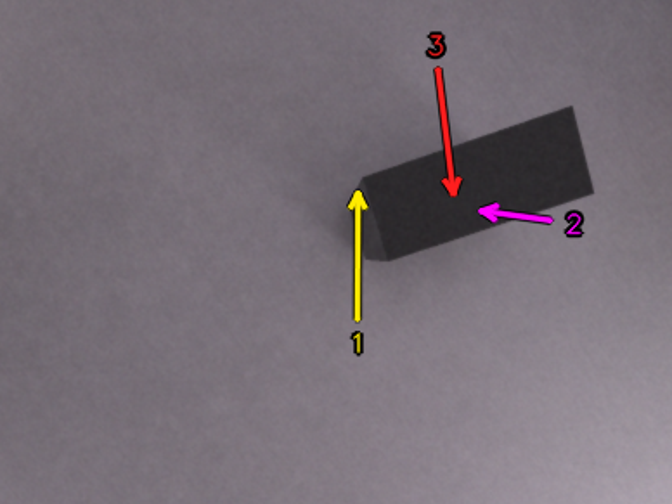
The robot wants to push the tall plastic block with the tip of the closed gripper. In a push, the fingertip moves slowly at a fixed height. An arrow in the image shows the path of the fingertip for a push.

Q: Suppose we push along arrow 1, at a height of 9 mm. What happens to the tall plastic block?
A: It slides, and turns clockwise by about 40° (seen from above).
